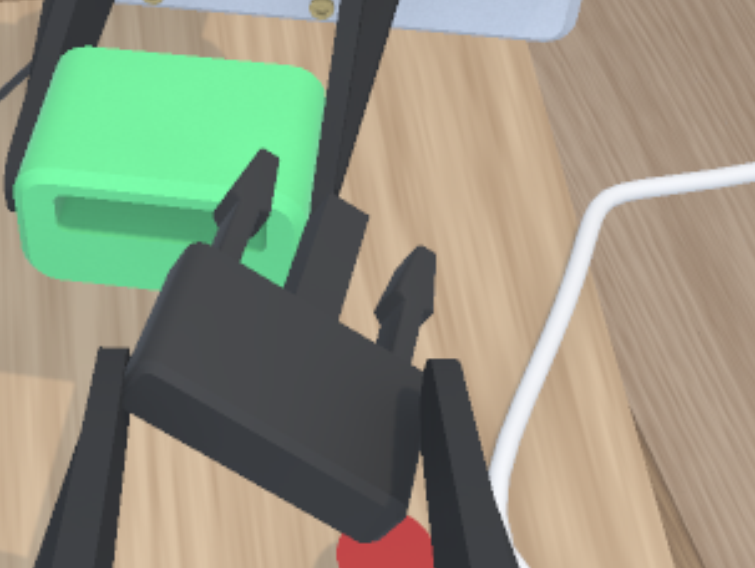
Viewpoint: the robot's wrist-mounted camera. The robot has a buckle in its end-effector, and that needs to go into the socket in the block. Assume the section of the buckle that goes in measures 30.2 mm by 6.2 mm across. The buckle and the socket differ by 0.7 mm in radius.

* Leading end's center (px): (338, 216)
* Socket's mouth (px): (160, 224)
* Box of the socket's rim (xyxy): [52, 194, 267, 253]
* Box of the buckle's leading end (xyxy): [238, 146, 438, 283]
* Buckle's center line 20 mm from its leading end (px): (305, 316)
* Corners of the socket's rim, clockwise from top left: (52, 194), (267, 216), (266, 253), (57, 231)
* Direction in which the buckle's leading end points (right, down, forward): [0.26, -0.67, 0.69]
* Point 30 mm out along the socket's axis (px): (120, 380)
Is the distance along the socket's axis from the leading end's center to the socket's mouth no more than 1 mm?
No
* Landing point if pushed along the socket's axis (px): (346, 155)
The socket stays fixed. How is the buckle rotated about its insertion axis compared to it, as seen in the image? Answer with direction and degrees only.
clockwise 26.8 degrees
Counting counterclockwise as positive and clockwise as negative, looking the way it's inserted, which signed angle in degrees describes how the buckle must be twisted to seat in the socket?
26.8°
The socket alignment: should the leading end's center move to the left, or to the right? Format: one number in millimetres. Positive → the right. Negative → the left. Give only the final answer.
-24
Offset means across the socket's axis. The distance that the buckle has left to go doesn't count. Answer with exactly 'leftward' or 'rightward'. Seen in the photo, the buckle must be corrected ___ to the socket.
leftward
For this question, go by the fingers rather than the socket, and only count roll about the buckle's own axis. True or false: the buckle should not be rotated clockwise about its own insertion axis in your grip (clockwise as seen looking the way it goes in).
True
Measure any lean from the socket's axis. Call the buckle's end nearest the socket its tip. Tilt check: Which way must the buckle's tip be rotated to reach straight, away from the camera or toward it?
The tip must be rotated 4.7° toward the camera.
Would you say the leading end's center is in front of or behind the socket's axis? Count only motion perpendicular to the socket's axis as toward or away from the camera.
In front
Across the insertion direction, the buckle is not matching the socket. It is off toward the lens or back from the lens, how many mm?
Toward the lens, 20 mm.
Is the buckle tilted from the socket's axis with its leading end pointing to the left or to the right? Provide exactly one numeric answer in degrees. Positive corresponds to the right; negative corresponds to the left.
7.0
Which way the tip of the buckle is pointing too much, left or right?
It points too much to the right.
